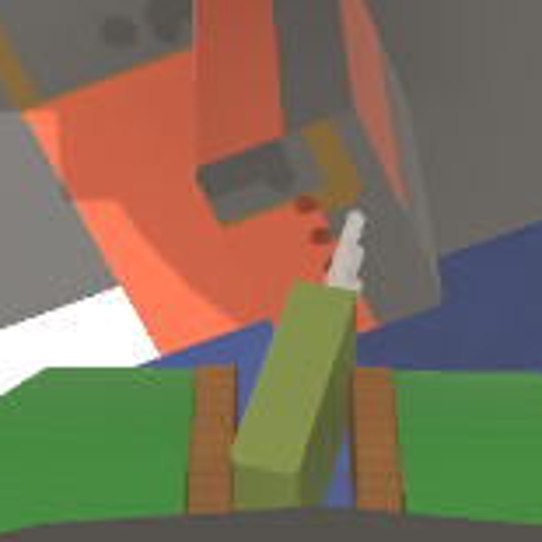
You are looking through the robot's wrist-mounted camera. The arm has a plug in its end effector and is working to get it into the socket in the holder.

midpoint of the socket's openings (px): (321, 237)
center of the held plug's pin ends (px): (355, 250)
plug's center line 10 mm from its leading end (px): (313, 373)
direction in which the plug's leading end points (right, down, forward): [0.25, -0.57, 0.78]
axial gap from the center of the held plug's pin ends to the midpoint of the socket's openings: 8 mm
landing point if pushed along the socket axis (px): (345, 169)
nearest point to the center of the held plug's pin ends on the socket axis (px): (330, 321)
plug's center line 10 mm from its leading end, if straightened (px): (369, 360)
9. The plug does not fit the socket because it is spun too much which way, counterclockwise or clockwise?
clockwise
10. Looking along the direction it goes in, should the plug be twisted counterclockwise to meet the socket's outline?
Yes.
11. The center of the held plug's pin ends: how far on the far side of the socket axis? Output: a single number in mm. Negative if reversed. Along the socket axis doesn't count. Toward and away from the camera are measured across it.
-5
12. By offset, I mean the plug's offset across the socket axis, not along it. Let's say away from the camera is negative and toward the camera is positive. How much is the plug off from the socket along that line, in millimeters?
+5 mm
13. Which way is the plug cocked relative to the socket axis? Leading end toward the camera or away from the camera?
toward
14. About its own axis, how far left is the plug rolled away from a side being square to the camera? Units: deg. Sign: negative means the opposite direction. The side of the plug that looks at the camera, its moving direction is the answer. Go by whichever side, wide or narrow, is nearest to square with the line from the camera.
12.3
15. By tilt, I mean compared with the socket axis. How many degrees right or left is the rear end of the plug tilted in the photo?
17.6° left.
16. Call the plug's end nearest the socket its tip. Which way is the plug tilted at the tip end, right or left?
Right
